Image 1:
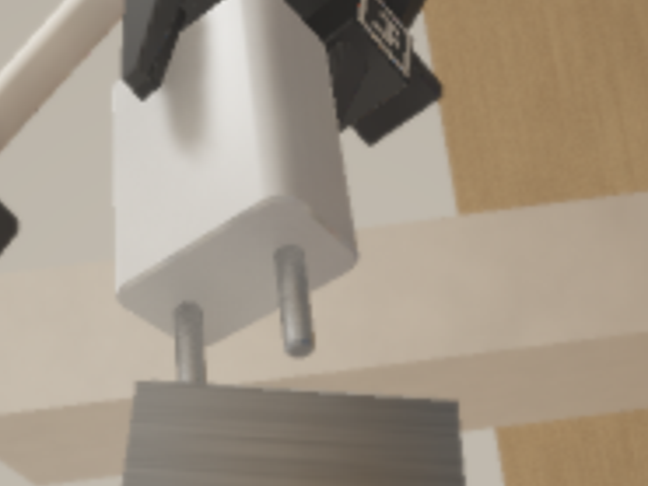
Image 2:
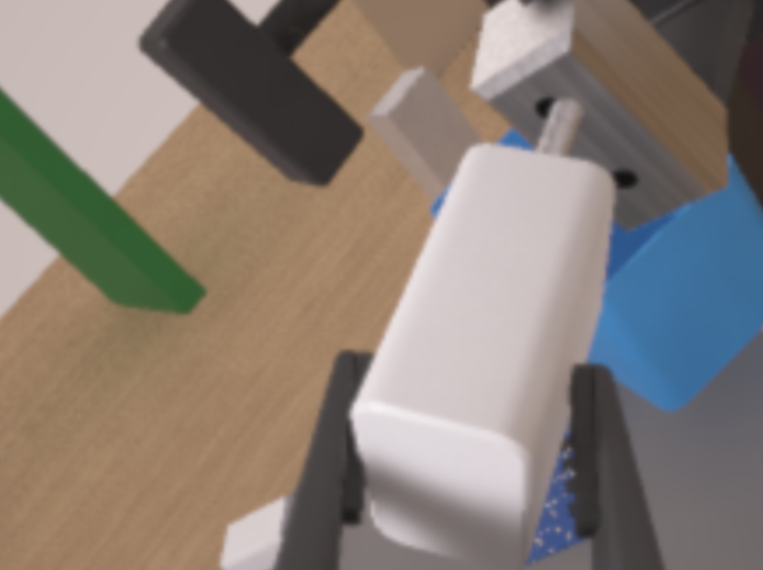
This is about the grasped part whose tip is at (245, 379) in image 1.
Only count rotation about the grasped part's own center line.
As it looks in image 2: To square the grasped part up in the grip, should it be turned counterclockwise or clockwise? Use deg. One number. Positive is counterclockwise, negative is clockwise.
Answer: -6
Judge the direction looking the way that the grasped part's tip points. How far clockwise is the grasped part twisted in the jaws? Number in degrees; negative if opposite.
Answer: -6
